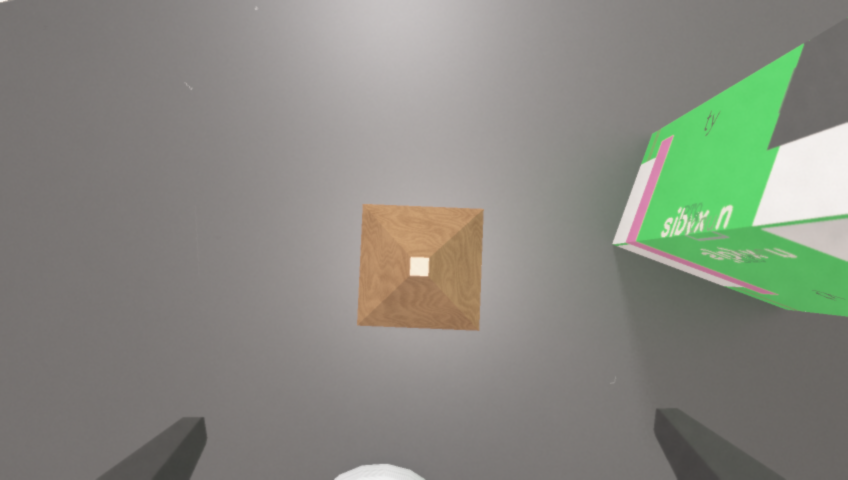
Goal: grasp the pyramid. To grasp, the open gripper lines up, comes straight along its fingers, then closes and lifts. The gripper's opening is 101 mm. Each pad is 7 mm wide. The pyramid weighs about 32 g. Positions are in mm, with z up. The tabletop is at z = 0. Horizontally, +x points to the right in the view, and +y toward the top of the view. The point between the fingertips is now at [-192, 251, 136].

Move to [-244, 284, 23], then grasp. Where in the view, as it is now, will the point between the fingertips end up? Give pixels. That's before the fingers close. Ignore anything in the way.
[305, 272]

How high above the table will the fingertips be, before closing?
23 mm

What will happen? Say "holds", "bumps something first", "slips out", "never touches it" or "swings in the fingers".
bumps something first
